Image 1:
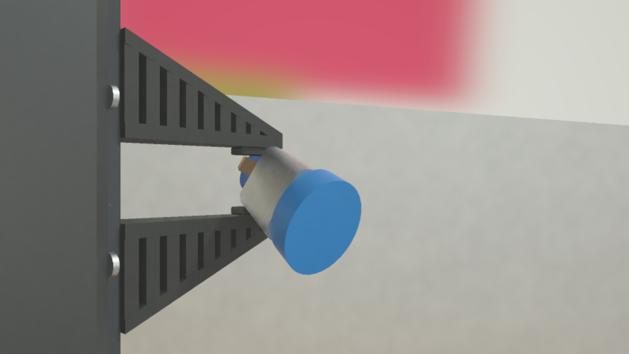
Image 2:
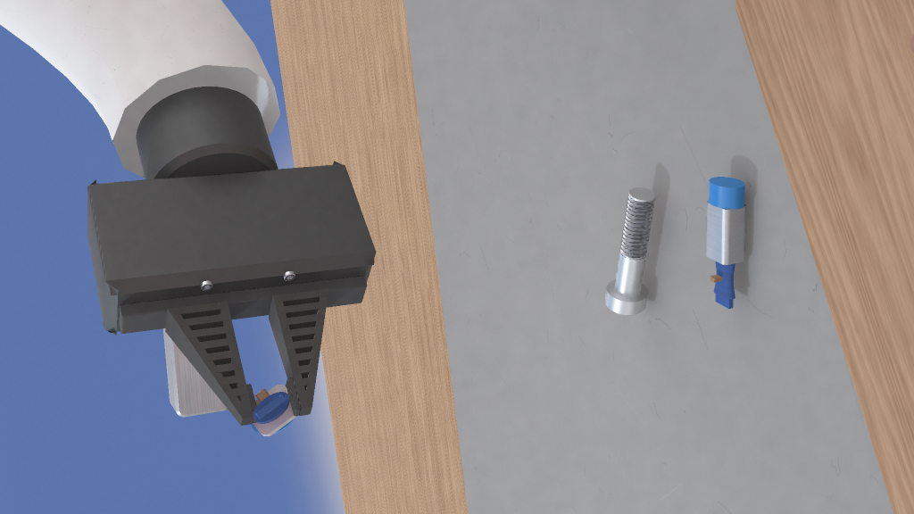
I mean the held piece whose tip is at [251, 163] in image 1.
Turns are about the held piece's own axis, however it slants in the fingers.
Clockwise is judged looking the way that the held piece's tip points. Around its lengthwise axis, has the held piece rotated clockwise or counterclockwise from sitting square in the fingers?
clockwise

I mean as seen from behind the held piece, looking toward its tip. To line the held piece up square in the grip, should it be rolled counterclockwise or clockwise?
counterclockwise

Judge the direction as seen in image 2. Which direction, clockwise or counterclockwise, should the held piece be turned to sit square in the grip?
clockwise

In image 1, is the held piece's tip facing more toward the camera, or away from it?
away
